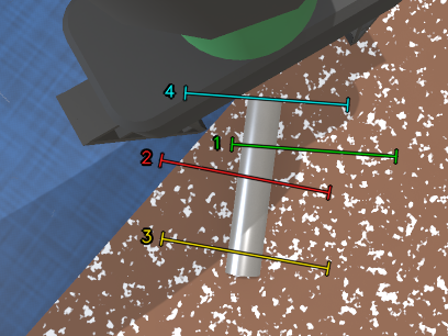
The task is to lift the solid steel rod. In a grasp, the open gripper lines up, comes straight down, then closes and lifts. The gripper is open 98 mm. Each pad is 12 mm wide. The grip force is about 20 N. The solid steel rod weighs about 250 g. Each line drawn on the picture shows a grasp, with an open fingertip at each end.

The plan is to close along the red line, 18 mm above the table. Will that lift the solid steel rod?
No
